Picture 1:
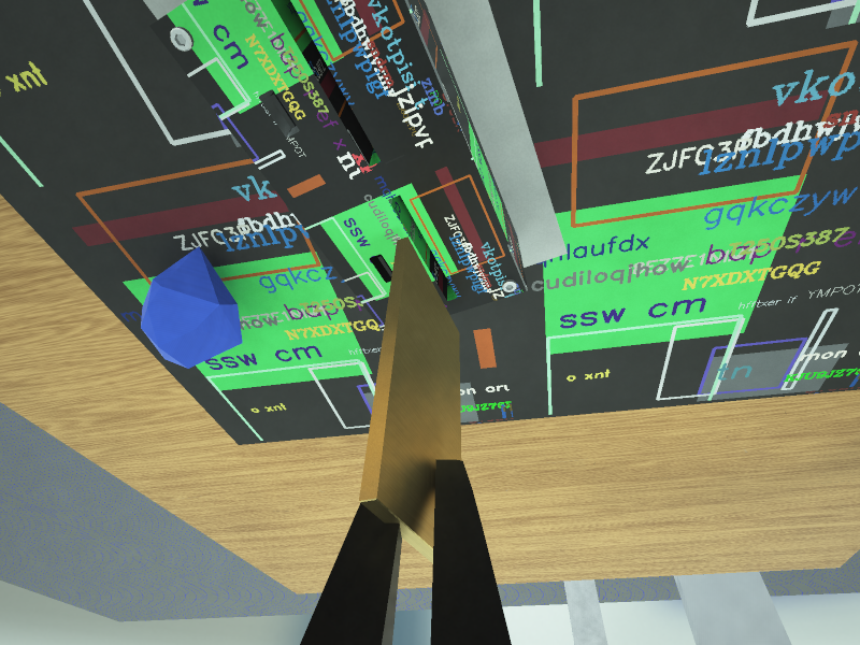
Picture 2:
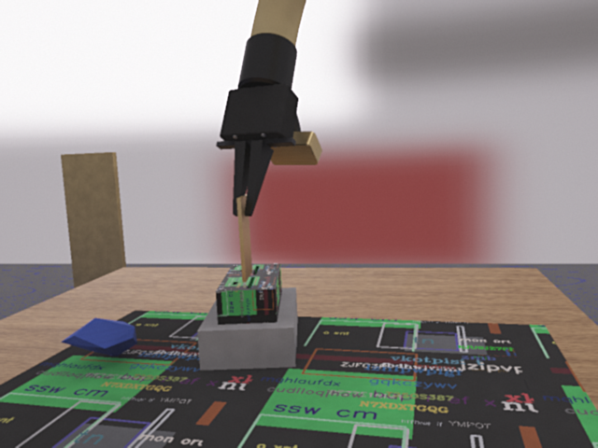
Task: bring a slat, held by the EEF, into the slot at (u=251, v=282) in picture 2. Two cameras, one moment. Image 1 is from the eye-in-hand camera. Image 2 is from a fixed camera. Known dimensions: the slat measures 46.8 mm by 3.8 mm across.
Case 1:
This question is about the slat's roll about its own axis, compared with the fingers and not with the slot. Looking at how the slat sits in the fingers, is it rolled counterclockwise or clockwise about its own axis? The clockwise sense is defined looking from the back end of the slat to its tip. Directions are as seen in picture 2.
Counterclockwise

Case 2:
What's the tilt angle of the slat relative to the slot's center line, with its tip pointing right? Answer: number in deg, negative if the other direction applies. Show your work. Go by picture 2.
Tip at (247, 276)
50 mm back along its center line: (244, 229)
If it were straight, that would be at (244, 229)
The difference has a component of 0.4 px left
At about 0.98 px/mm, that's 0.4 / 0.98 = 0.4 mm
Its back end leans asin(0.4 / 50) = 0° that way
Final answer: 0

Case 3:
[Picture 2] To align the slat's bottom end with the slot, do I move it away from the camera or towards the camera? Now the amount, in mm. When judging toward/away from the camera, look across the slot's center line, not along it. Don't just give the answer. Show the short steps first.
Picture 2: tip at (247, 276), slot at (251, 282)
Picture 1: tip at (431, 290), slot at (426, 253)
Let g be the gap along the axis, d the offset away from picture 2's camera, and s the offset to the right in picture 2
s ≈ -3.3 mm
In picture 2 it looks 6.0 mm out along the axis: 0.97 g + 0.24 d = 6.0
In picture 1 it looks 12.7 mm out along the axis: 0.59 g - 0.66 d - 0.45 s = 12.7
Solving: g = 8.5 mm, d = -9.4 mm
Final answer: 9.4 mm away

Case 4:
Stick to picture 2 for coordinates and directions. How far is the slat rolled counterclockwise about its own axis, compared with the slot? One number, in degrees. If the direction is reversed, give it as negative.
-2

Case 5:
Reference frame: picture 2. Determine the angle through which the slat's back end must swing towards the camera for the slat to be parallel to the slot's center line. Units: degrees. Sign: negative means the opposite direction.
0

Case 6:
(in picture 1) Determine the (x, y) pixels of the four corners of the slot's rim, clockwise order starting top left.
(387, 199), (399, 194), (457, 297), (447, 301)

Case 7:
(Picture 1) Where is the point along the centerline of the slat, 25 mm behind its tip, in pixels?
(428, 343)

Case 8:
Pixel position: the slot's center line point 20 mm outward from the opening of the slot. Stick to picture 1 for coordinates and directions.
(424, 291)

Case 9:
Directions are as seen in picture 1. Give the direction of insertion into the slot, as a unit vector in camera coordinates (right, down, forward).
[0.02, -0.70, 0.71]

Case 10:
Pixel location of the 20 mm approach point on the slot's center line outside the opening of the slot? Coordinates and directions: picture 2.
(250, 264)

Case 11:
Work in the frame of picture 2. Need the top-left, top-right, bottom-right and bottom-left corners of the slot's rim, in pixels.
(251, 277), (255, 277), (250, 288), (246, 288)

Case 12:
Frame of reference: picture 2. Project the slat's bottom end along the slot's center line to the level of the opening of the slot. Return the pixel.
(248, 284)

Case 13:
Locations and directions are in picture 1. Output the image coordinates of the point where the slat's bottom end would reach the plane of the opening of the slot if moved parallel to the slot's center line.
(431, 274)

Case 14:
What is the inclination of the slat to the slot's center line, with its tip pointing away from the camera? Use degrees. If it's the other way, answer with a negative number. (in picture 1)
0

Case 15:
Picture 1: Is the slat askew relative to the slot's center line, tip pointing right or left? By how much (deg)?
0°

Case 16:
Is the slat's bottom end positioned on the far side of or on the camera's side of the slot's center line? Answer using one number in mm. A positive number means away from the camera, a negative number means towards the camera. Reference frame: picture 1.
9.5

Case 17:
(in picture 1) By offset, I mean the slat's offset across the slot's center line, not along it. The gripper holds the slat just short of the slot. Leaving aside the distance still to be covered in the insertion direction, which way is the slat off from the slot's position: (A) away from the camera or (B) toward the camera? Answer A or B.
A
